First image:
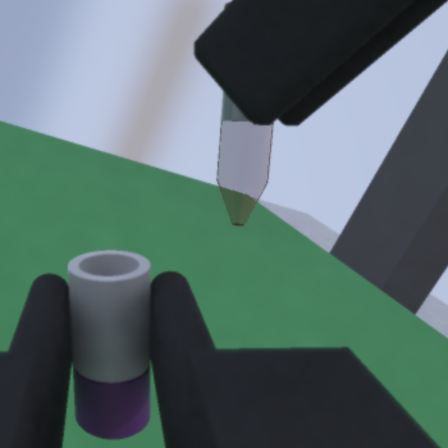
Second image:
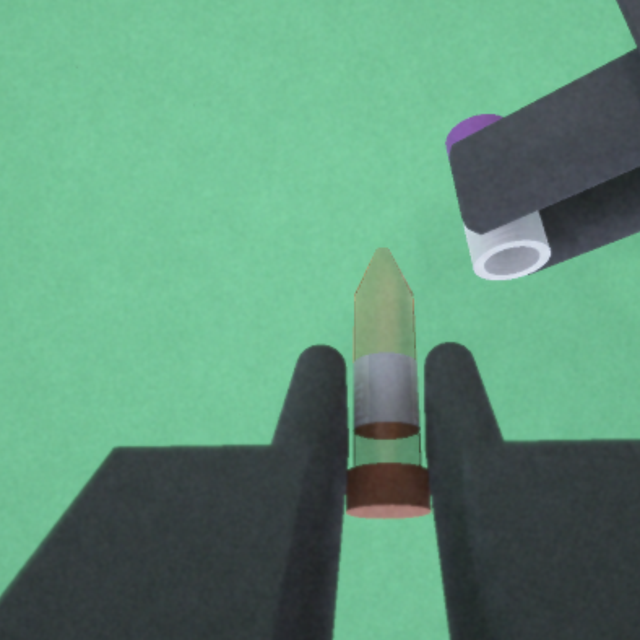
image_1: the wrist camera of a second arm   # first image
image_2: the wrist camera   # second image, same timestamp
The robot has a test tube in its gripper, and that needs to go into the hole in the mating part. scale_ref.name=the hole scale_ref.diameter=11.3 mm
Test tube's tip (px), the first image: (238, 224)
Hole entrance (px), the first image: (108, 264)
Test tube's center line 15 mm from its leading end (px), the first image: (244, 152)
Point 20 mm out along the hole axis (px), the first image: (106, 157)
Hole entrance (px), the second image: (511, 261)
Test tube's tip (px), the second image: (382, 250)
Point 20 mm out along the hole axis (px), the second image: (536, 355)
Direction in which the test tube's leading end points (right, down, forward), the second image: [-0.01, -0.86, 0.50]
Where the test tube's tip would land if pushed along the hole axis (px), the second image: (380, 236)
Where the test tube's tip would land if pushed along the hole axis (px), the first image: (237, 238)
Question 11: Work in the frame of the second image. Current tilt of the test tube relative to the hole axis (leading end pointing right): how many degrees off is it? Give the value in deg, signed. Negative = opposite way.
6
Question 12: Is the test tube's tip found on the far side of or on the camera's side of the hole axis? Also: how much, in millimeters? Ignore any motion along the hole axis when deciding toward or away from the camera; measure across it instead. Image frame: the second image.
19.4 mm to the camera's side
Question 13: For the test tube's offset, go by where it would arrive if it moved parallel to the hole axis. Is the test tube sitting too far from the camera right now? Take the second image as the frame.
No
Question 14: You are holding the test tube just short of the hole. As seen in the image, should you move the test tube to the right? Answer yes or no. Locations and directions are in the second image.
Yes
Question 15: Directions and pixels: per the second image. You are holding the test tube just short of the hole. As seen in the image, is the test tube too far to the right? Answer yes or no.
No
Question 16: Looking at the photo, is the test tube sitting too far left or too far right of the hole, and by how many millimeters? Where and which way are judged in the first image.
Too far right, 24.8 mm
